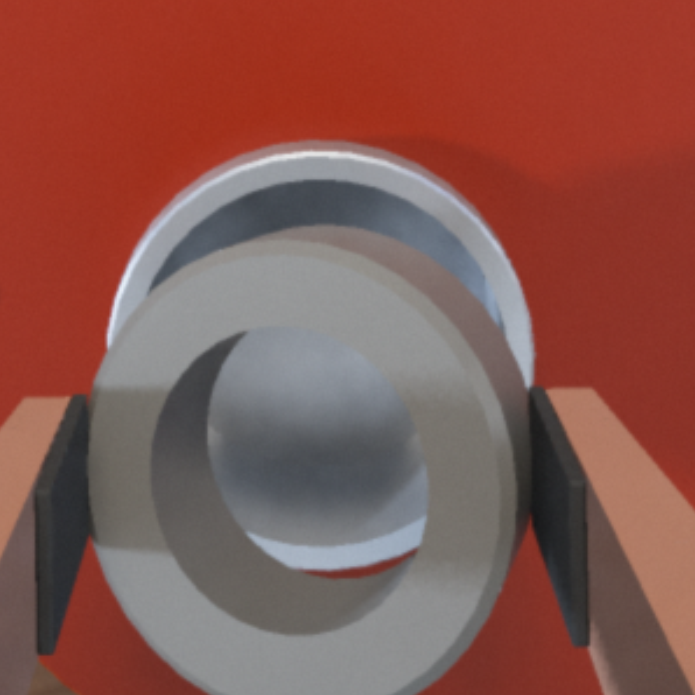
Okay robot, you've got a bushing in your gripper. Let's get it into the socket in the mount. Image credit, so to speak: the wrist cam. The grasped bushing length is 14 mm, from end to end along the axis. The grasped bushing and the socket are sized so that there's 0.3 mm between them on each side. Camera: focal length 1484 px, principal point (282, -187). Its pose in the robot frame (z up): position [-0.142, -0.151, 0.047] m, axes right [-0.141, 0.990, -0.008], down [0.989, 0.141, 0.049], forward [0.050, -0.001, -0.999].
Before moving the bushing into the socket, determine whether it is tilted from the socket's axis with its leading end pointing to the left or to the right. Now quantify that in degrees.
Right, 16 deg
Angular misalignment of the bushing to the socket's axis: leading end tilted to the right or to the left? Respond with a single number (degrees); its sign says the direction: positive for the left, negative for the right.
-16
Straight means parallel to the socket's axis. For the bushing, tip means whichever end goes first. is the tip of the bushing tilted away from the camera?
yes
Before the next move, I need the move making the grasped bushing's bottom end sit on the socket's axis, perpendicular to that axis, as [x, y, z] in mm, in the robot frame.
[0.2, -0.6, 0.0]
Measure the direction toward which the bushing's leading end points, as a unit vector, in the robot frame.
[0.17, 0.31, -0.94]
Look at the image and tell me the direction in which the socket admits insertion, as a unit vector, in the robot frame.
[0.00, 0.00, -1.00]
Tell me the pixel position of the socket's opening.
(320, 364)
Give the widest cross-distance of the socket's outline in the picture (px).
375 px
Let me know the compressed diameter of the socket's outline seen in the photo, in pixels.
365 px
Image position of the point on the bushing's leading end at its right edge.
(537, 442)
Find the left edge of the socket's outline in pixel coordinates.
(133, 372)
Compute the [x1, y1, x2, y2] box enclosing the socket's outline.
[133, 180, 507, 546]
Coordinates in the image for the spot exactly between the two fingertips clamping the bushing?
(309, 459)
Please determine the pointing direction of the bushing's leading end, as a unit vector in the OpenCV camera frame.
[0.29, 0.17, 0.94]
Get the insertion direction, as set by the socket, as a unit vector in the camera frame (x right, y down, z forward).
[0.01, -0.05, 1.00]
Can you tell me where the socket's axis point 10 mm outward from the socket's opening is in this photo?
(322, 408)
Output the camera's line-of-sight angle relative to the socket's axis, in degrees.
23 deg
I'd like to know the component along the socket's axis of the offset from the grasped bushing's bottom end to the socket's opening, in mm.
16 mm
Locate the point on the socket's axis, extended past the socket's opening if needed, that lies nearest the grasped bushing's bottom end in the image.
(323, 438)
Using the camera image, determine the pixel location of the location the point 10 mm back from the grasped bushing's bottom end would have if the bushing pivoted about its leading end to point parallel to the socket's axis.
(333, 494)
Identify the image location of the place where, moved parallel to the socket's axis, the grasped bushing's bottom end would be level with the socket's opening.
(326, 363)
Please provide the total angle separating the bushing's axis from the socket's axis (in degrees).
21 deg
